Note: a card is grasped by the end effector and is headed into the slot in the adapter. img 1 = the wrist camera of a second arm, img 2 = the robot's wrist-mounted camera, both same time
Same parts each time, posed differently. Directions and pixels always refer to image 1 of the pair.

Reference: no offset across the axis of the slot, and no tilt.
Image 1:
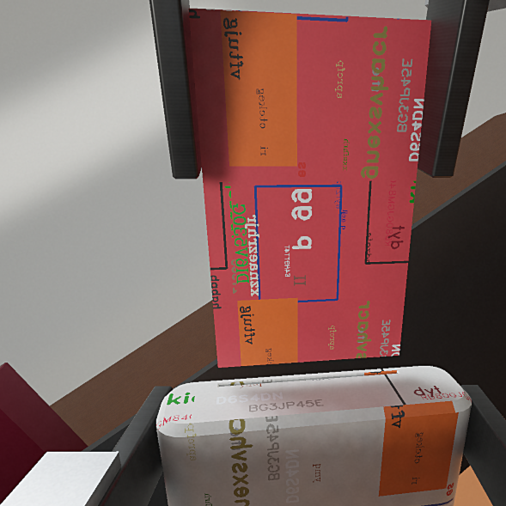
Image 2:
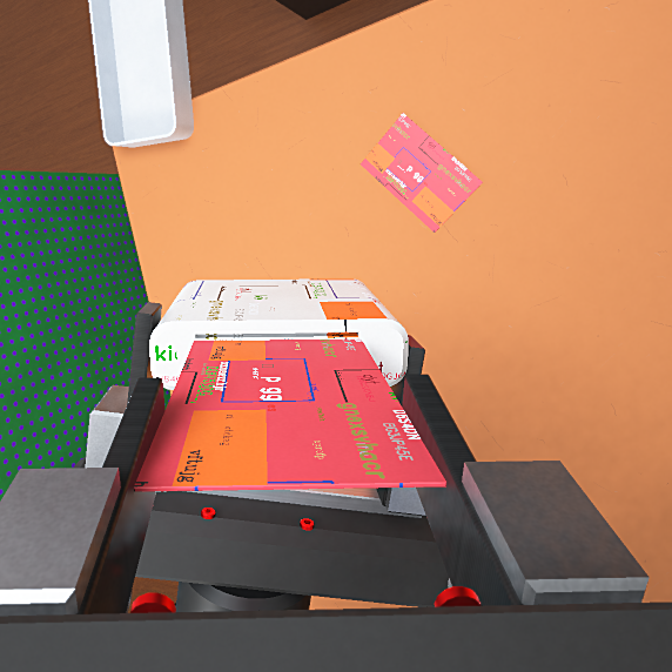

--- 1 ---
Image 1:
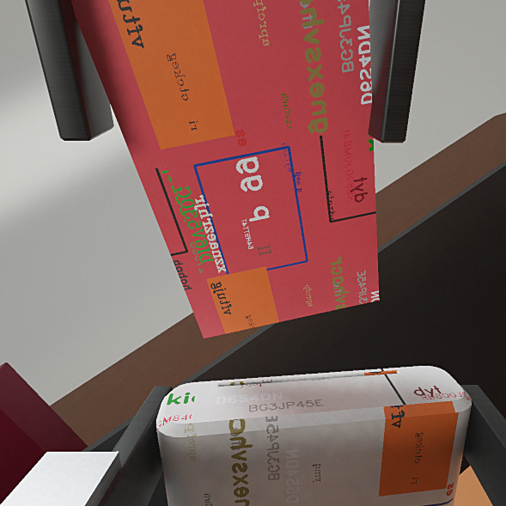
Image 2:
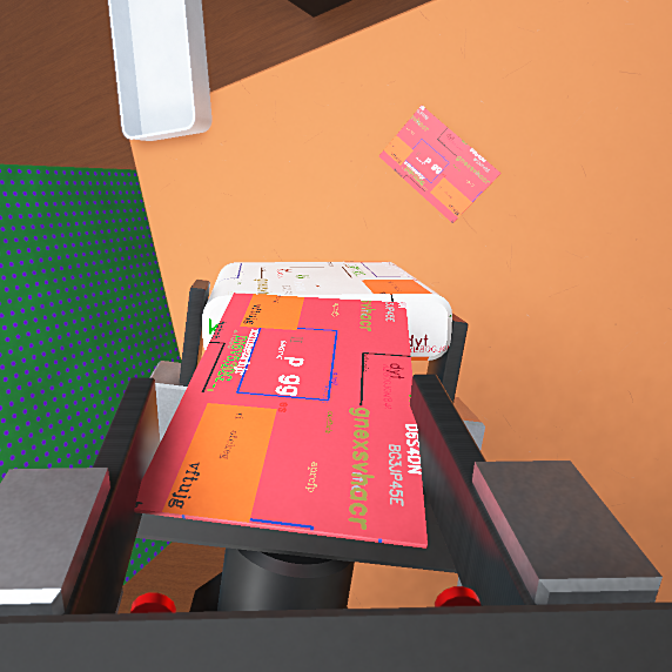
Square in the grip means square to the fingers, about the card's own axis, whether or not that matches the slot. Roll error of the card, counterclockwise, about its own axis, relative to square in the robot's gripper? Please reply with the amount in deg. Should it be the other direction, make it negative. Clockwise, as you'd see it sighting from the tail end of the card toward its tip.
1.5

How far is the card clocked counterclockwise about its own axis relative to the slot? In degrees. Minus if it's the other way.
0.0

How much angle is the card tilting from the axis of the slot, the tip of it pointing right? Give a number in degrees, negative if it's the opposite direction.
8.3

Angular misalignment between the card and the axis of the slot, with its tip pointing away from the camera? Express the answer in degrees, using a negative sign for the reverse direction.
17.4

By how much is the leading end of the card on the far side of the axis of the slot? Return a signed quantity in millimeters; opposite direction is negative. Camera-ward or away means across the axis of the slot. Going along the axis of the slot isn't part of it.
7.0

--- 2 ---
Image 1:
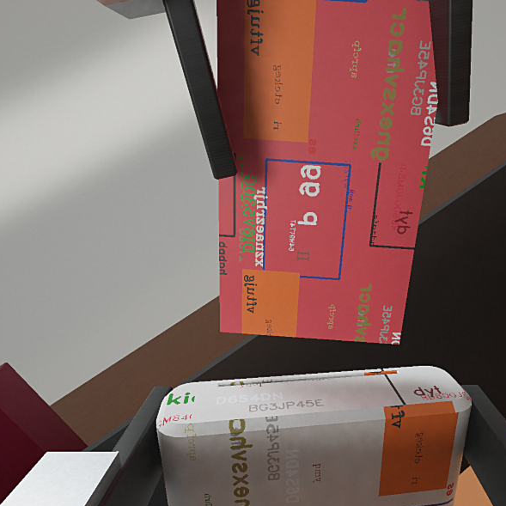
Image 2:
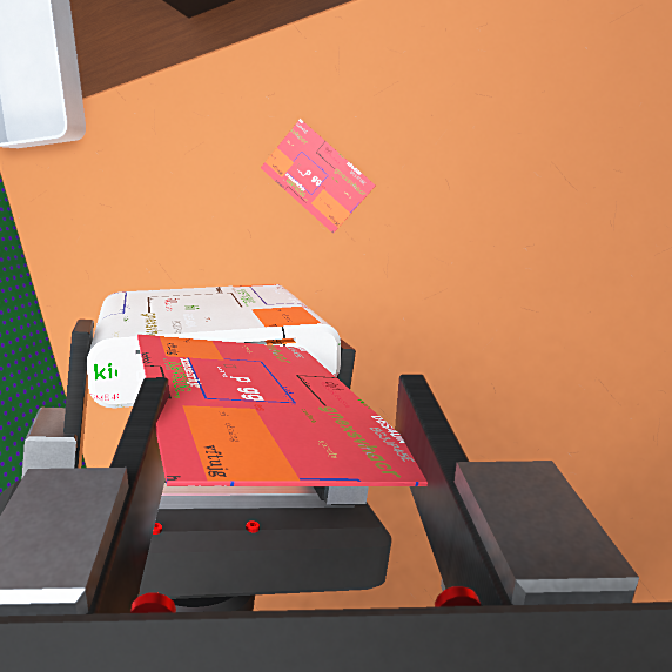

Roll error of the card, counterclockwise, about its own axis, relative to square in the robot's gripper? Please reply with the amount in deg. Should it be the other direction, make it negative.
-10.1

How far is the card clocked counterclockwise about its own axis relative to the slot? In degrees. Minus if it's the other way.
-10.1

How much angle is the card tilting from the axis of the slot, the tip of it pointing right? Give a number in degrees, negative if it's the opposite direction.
-3.4

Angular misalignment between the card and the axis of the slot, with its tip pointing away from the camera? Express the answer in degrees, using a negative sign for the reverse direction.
-0.6

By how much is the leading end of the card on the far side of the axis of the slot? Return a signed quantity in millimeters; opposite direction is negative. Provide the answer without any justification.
4.7

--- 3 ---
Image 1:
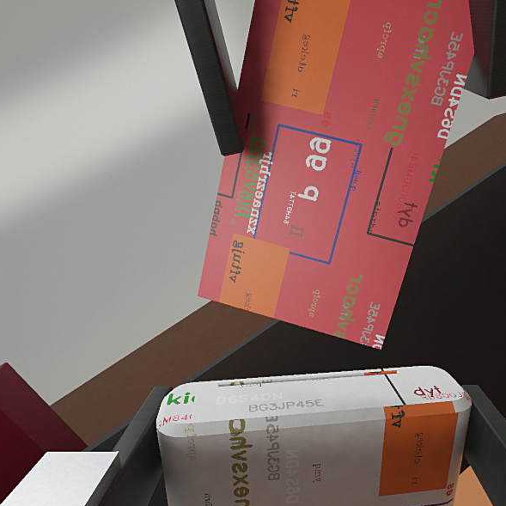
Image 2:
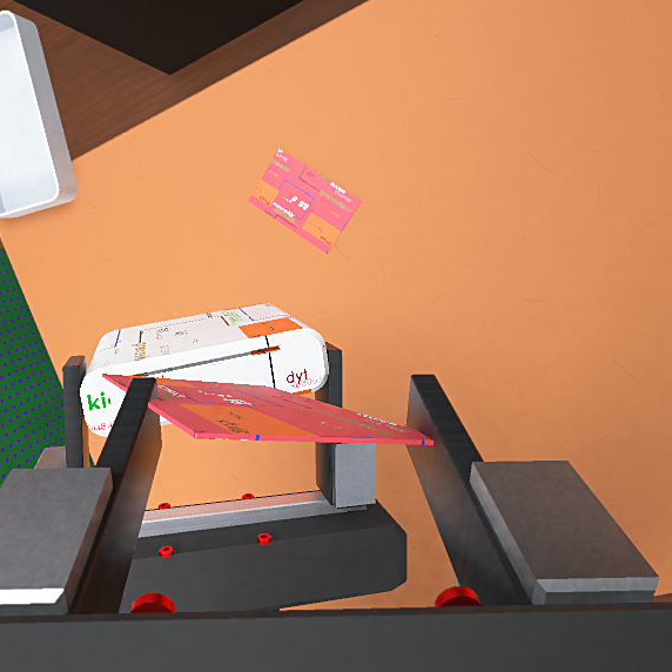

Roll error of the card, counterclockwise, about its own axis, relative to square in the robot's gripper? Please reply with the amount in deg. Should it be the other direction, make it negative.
-8.0

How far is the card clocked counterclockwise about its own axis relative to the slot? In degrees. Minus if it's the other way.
-18.7

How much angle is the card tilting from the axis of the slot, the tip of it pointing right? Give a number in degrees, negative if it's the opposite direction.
-14.1

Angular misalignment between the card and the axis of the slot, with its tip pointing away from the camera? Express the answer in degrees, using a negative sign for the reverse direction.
-6.9

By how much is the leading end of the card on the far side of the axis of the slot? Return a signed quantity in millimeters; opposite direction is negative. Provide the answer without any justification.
-1.1
